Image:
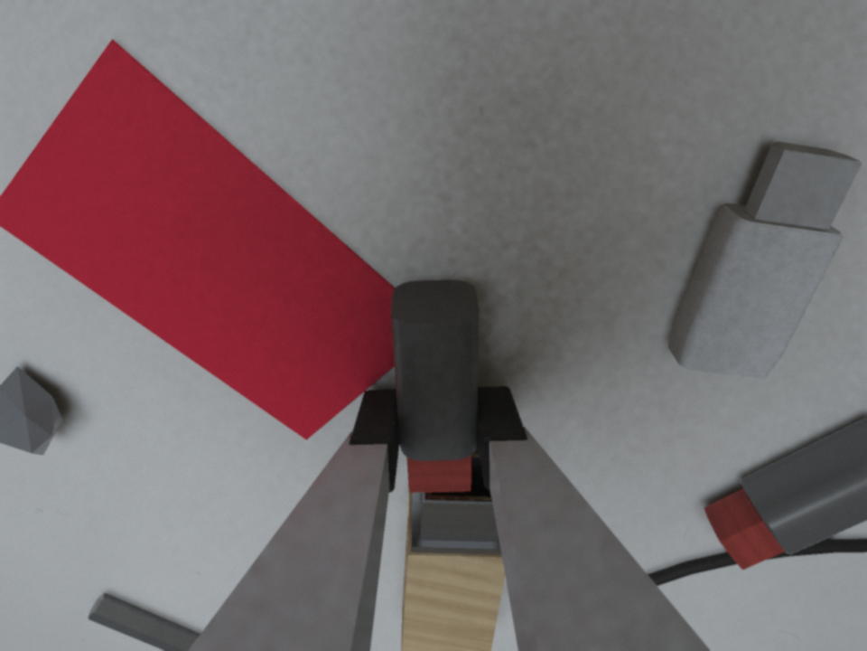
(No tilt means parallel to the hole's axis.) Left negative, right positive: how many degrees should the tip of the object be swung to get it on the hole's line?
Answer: -5°

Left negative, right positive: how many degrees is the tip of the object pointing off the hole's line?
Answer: 5°

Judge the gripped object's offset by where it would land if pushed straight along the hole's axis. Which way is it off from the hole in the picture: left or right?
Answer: Left

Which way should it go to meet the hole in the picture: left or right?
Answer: Right

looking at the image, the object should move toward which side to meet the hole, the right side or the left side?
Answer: the right side

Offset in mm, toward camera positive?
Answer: 0.6 mm

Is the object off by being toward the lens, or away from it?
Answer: Toward the lens, 0.6 mm.

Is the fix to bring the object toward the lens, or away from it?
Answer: Away from the lens, 0.6 mm.
